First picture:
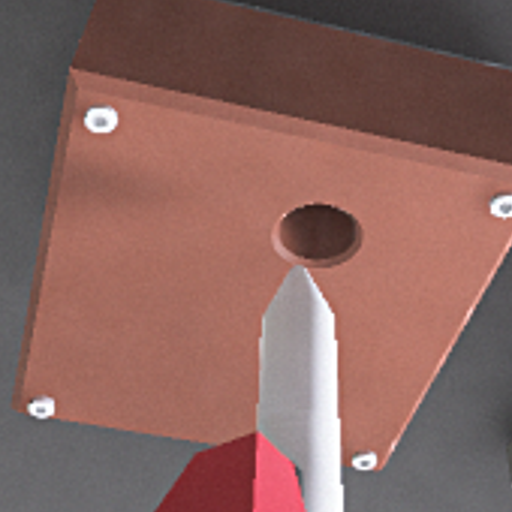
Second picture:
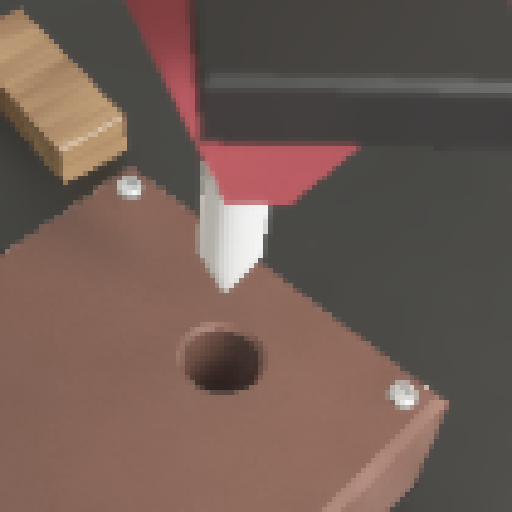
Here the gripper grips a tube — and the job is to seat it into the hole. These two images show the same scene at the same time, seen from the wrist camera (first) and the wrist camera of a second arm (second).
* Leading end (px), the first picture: [298, 271]
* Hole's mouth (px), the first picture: [317, 237]
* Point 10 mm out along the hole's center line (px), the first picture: [318, 290]
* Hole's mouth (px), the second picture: [221, 357]
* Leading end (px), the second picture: [225, 283]
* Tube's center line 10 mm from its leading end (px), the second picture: [230, 238]
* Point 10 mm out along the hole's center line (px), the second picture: [226, 317]
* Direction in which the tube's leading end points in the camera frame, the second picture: [-0.02, 0.65, 0.76]
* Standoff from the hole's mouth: 10.8 mm
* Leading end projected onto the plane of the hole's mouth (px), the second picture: [219, 327]
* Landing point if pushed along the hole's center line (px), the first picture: [298, 213]
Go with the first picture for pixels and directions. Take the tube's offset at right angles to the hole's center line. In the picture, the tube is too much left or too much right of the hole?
Too much left
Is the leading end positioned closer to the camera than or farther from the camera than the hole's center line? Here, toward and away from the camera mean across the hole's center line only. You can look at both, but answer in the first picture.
Closer
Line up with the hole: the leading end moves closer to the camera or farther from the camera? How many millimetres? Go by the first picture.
5.0 mm farther
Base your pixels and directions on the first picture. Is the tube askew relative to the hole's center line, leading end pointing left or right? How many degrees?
0°
